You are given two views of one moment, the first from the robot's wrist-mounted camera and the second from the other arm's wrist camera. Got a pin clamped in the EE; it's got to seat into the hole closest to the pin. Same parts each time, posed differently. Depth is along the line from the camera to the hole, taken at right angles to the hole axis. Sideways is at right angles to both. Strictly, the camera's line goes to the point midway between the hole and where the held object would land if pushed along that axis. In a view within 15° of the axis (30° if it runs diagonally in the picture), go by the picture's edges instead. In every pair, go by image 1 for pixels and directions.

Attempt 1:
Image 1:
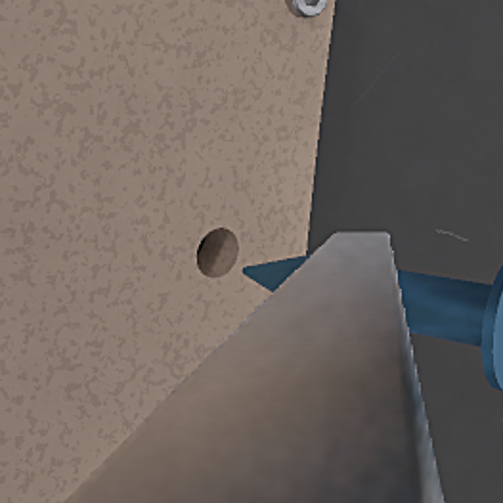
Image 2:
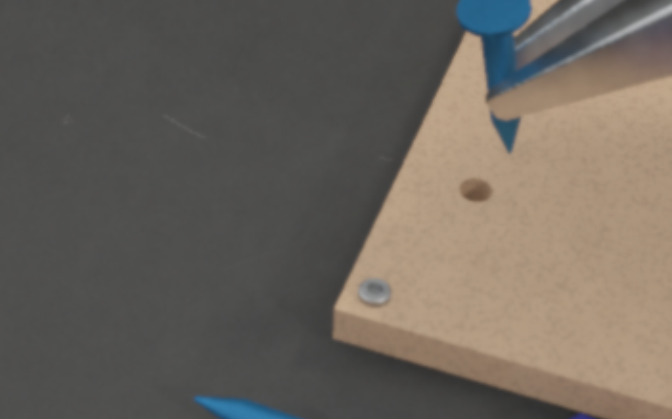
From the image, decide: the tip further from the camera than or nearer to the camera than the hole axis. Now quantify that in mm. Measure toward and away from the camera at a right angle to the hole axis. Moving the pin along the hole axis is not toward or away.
Nearer, 5.9 mm
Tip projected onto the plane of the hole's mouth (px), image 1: (180,240)

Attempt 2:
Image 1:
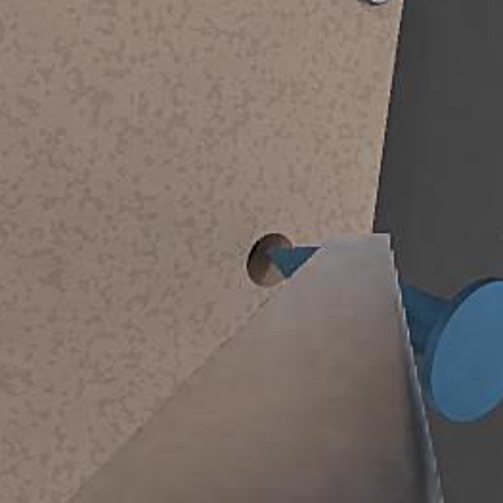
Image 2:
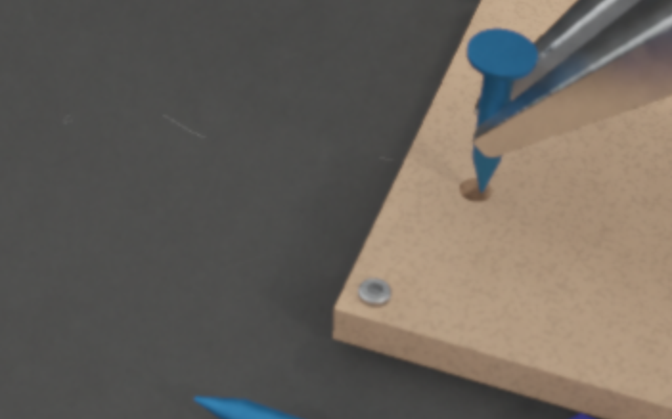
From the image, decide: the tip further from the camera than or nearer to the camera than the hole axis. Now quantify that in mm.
Nearer, 2.0 mm
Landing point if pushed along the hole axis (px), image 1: (261,247)

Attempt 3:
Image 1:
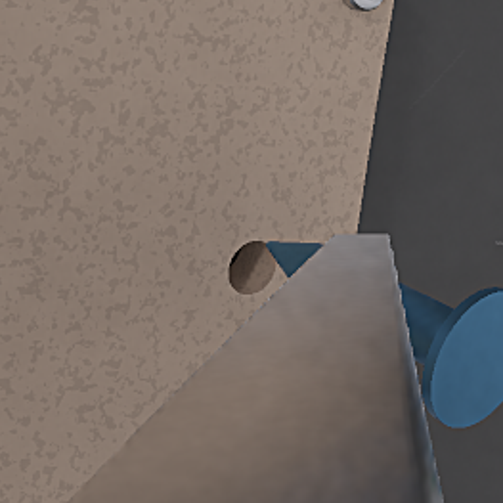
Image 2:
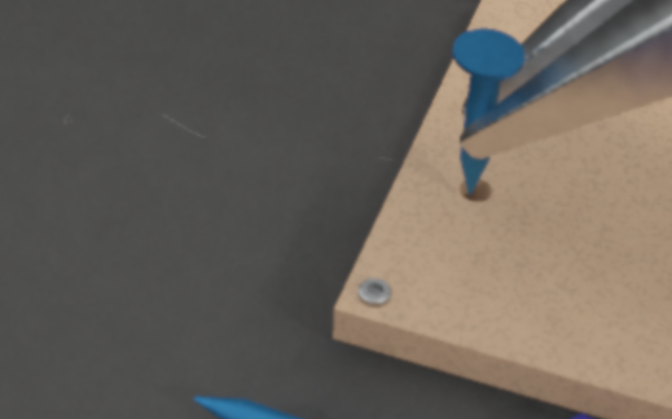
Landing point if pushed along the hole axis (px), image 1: (258,238)

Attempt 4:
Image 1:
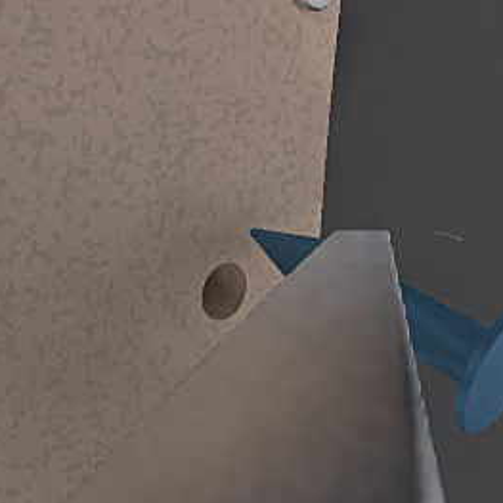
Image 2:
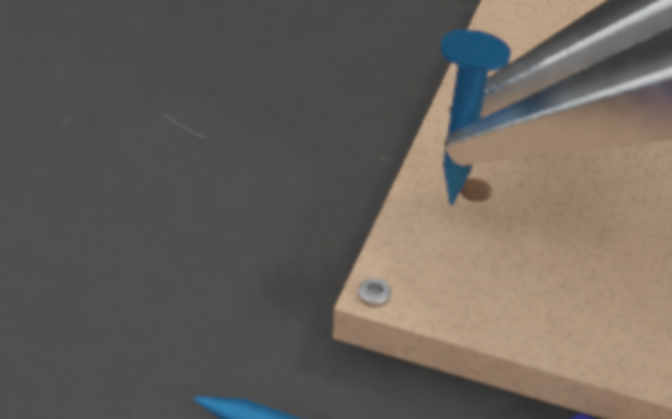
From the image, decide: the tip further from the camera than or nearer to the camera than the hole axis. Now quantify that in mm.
Further, 0.1 mm
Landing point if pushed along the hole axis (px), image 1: (247,229)
